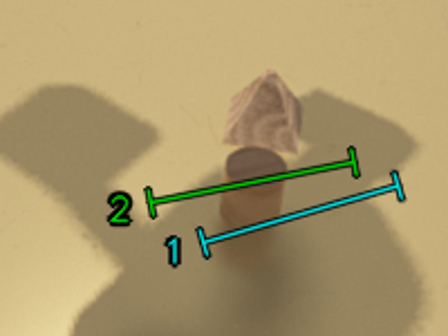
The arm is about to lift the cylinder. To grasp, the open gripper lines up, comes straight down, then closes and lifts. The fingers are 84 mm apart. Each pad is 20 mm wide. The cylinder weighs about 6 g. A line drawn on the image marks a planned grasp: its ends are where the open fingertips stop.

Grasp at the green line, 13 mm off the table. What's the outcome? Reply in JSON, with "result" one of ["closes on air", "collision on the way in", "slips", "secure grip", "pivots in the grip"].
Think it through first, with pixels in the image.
Open fingertips: (150, 202) and (353, 162)
Way in: clear.
The fingers overlap it by 10 mm from their tips.
Width at the pads: 22 mm
Once gripped, the pads press on it head-on.
Weight: about 6 g
Center of mass: (252, 189), 3 mm horizontally from the middle of where it's gripped
The pads can hold that.
Answer: {"result": "secure grip"}
